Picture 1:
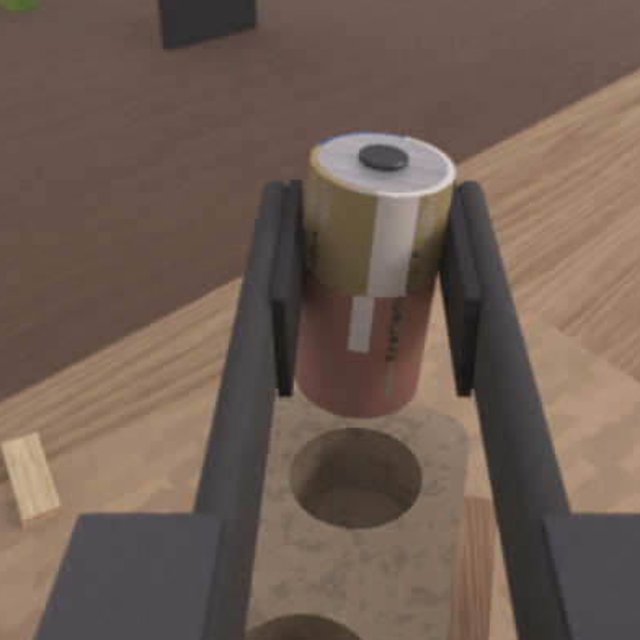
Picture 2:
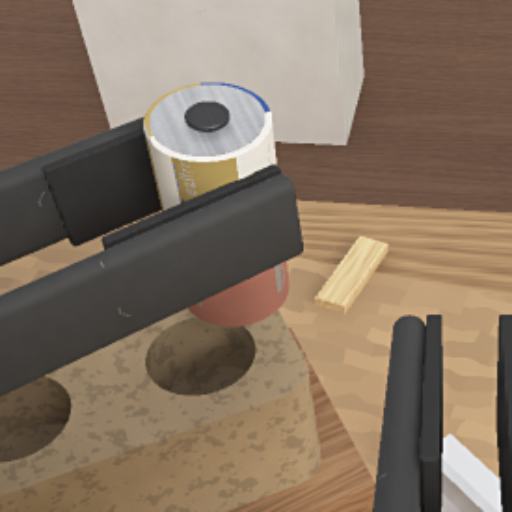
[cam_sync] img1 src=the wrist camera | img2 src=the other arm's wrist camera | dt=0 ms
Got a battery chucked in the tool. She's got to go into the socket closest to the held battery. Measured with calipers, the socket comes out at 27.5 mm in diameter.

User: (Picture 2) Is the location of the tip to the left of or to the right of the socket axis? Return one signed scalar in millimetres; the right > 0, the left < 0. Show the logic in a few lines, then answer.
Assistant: Tip at [236, 288], socket at [200, 354]
Gap along the axis ≈ 15.1 mm
Pushed straight in, it lands at [245, 331]
Its miss has a component of 48.8 px to the right
Scale that way ≈ 4.02 px/mm
Offset = 48.8 / 4.02 = 12.1 mm
=> 12.1
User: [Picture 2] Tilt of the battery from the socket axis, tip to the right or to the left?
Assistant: left
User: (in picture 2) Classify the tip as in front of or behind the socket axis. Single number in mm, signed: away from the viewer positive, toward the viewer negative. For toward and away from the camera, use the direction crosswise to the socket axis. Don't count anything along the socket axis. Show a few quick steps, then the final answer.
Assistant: Picture 2: tip at [236, 288], socket at [200, 354]
Picture 1: tip at [356, 376], socket at [355, 474]
Let g be the gap along the axis, d the offset away from picture 2's camera, and s the offset to the right in picture 2
s ≈ 12.2 mm
In picture 2 it looks 13.6 mm out along the axis: 0.7 g + 0.71 d - 0.02 s = 13.6
In picture 1 it looks -0.5 mm across the axis (right is positive): -0.95 d + 0.31 s = -0.5
Solving: g = 15.2 mm, d = 4.5 mm
=> 4.5
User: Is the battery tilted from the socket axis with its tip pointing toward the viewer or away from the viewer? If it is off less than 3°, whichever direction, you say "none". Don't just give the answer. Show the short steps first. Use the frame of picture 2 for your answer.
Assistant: Tip at [236, 288]
50 mm back along its center line: [207, 119]
If it were straight, that would be at [197, 110]
The difference has a component of 9.3 px toward the viewer
At about 2.76 px/mm, that's 9.3 / 2.76 = 3.4 mm
Its upper end leans asin(3.4 / 50) = 4° that way, so its tip points away from the viewer
=> away
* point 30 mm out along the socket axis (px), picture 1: [359, 361]
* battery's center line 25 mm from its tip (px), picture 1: [368, 277]
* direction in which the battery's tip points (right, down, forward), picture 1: [-0.10, 0.85, 0.52]
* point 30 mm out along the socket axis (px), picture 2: [176, 264]
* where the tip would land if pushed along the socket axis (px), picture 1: [354, 429]
